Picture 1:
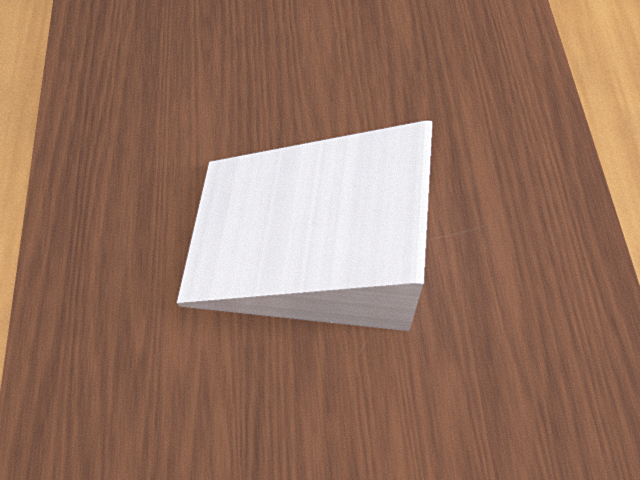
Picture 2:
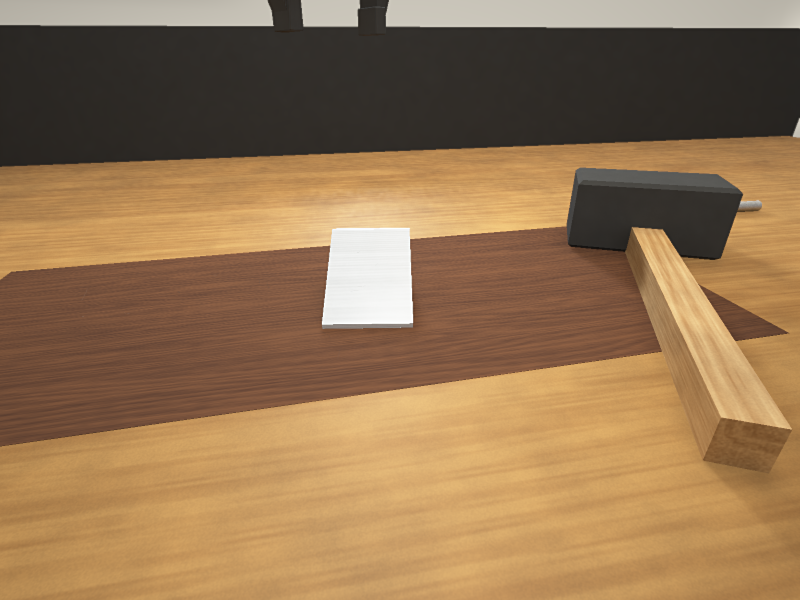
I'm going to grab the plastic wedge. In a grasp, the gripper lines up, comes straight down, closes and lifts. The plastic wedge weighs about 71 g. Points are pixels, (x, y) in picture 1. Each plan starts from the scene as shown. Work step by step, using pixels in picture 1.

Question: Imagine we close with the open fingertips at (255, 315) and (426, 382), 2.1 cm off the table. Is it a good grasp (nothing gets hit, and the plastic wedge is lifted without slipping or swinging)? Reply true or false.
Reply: Way in: clear.
Between the pads: nothing. They close 0.4 cm to the side of it.
Answer: false

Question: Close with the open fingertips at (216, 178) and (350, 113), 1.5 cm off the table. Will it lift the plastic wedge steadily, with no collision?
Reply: Way in: clear.
The fingers overlap it by 0.5 cm from their tips.
They meet a corner or a slope.
That's too steep for friction to hold.
Answer: No
